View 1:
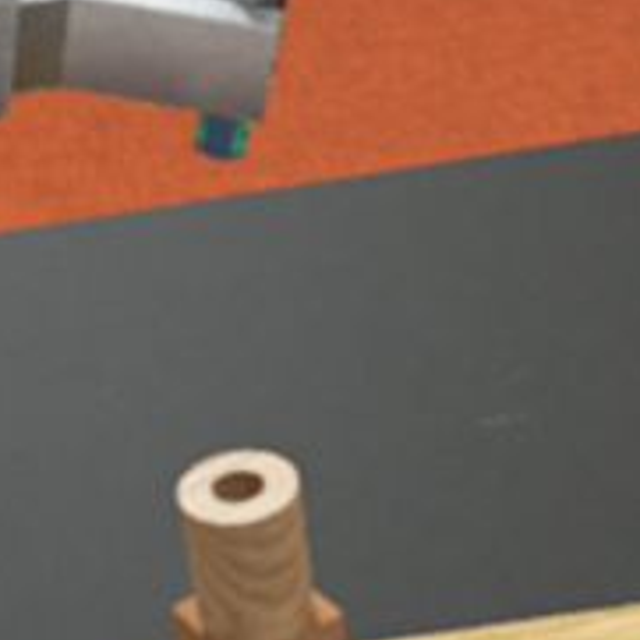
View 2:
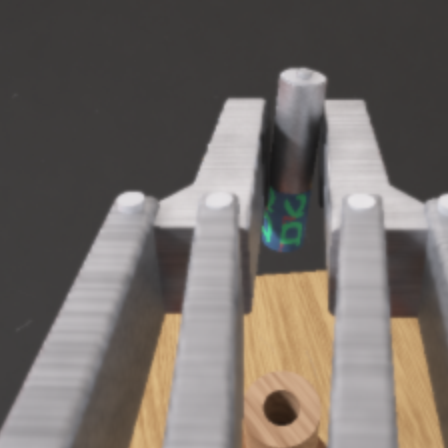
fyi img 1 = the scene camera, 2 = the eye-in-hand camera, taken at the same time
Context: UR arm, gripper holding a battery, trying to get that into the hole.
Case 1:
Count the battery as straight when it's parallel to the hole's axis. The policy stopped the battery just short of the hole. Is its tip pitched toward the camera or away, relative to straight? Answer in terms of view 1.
Its tip is pitched away from the camera.

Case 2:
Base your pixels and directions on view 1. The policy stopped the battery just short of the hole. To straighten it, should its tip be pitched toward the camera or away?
Its tip should be pitched toward the camera.

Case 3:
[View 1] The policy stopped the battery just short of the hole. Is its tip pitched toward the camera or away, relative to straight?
Its tip is pitched away from the camera.

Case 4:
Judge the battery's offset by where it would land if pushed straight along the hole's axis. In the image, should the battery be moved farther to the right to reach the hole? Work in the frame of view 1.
No

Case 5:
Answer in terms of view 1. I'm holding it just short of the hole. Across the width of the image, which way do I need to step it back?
To the left.

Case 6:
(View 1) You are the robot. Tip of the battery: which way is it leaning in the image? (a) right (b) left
b

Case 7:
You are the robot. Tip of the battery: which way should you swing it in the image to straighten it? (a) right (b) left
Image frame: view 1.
a

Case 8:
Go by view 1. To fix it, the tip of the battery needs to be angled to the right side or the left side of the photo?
It needs to be angled to the right side.
